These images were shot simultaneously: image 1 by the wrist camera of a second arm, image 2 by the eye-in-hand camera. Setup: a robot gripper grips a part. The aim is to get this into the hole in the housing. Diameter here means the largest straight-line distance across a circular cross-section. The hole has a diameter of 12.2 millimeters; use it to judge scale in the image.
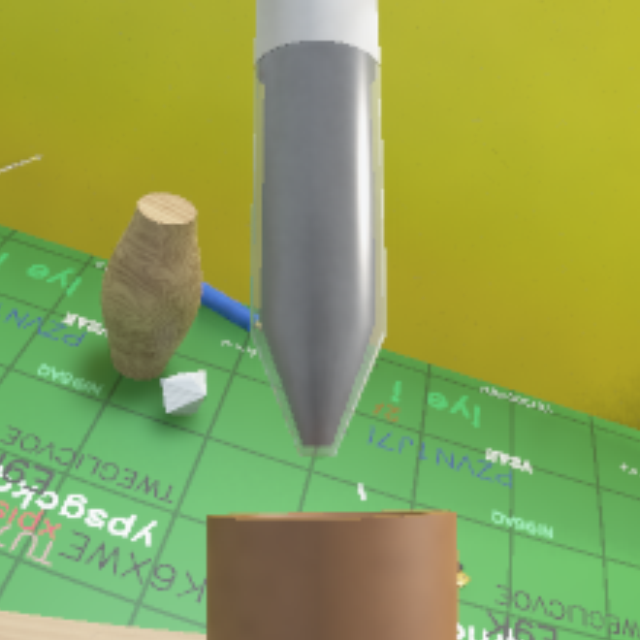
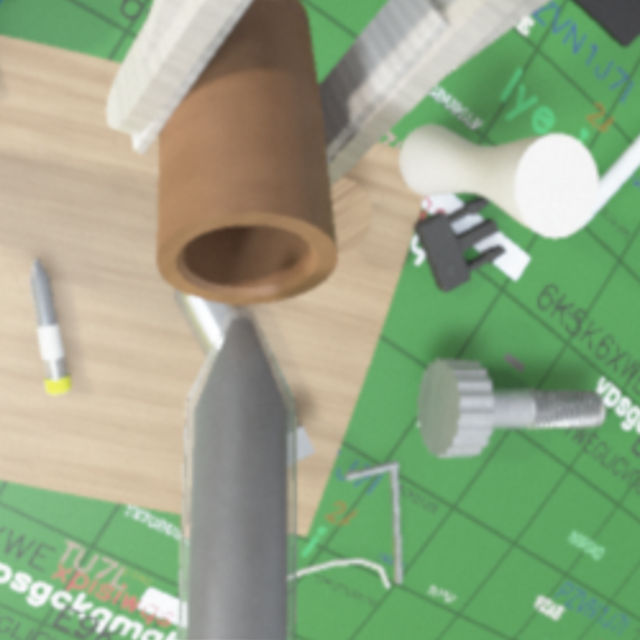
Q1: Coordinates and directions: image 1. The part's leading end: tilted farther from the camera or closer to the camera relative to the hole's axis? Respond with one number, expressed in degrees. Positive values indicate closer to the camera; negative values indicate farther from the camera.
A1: 0.9
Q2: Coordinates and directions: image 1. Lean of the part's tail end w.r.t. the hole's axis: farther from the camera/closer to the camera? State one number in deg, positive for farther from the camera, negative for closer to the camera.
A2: 0.9
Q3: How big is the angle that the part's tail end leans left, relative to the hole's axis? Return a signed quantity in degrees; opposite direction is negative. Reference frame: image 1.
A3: -1.2
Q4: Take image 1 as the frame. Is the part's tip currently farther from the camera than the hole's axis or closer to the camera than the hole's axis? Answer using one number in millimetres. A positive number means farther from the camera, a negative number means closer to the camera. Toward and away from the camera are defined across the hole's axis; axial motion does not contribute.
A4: 2.4
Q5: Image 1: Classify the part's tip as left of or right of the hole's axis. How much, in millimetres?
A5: 0.9 mm left
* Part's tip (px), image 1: (317,456)
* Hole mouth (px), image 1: (331,515)
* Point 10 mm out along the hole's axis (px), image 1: (329,370)
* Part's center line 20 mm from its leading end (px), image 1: (317,191)
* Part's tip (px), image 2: (241,314)
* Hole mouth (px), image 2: (247,263)
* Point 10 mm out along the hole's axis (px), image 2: (250,361)
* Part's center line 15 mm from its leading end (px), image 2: (240,469)
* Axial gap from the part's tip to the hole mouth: 4.1 mm
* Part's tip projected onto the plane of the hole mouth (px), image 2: (240,276)
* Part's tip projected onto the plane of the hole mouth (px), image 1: (317,514)
